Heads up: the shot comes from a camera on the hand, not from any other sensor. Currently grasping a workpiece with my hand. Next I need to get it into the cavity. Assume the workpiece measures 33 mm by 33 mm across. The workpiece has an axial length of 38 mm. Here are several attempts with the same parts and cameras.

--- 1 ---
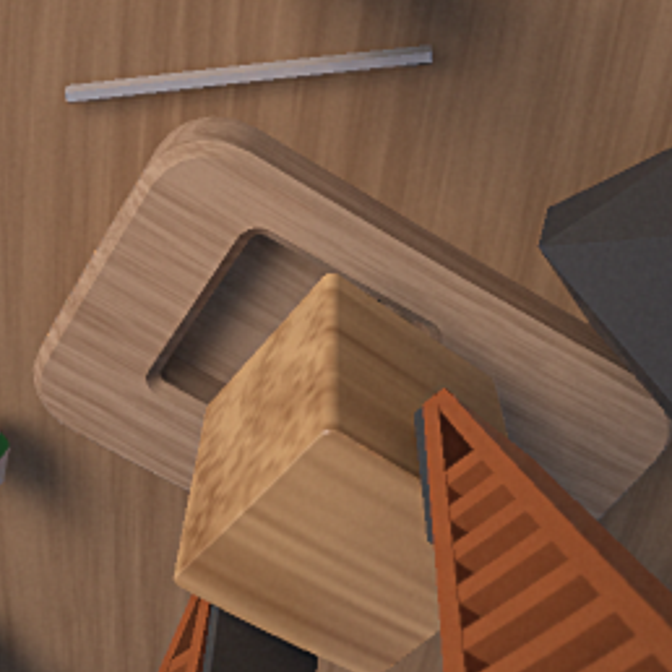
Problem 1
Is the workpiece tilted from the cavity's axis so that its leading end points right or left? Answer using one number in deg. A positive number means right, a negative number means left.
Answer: 0

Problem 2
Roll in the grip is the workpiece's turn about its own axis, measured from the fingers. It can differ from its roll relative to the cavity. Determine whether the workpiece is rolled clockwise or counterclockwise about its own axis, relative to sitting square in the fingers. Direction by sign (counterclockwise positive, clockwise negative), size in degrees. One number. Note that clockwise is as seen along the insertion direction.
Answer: +6

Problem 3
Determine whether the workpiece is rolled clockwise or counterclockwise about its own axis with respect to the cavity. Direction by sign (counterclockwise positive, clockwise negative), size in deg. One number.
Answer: -5

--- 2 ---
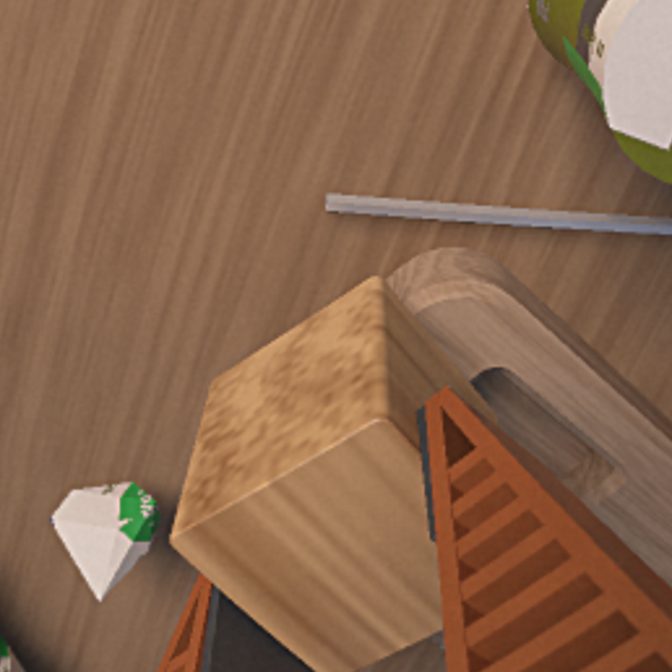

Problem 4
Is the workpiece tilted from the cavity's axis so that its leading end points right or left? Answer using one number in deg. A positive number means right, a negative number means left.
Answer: +1

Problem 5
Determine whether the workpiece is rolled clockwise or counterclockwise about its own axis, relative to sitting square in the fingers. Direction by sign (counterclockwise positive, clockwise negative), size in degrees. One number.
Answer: -8

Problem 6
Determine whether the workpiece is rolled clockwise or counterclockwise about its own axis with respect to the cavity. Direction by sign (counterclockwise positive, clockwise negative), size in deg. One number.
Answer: -8

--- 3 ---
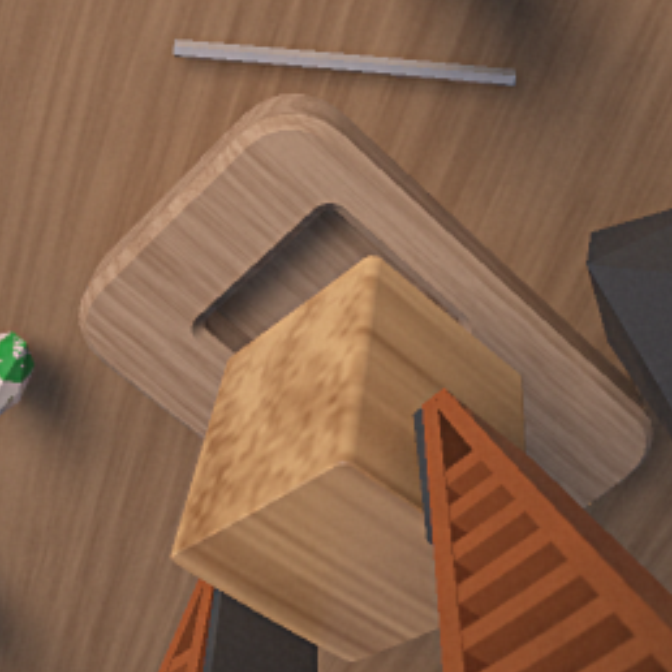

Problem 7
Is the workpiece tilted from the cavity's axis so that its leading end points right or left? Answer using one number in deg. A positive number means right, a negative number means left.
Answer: +6

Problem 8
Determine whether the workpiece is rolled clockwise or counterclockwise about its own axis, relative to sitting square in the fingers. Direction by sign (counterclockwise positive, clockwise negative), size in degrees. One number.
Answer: 0

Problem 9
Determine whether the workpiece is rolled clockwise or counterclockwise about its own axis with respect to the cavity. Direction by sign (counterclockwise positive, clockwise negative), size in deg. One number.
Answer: 0

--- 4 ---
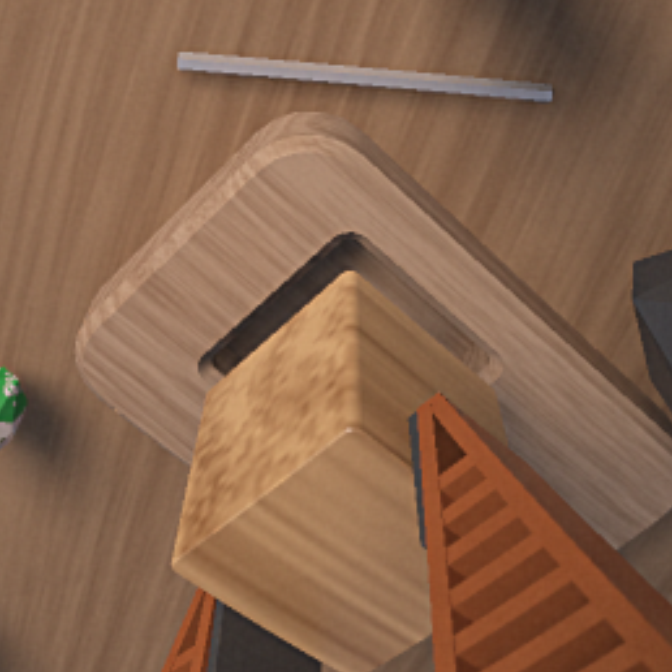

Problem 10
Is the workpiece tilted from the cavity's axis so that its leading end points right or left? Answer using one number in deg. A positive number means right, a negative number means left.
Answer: 0

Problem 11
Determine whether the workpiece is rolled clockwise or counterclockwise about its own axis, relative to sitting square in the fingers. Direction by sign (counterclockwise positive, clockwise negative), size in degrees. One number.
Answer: 0

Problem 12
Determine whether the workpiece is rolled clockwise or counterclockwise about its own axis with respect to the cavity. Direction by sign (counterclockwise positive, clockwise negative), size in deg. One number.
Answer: 0
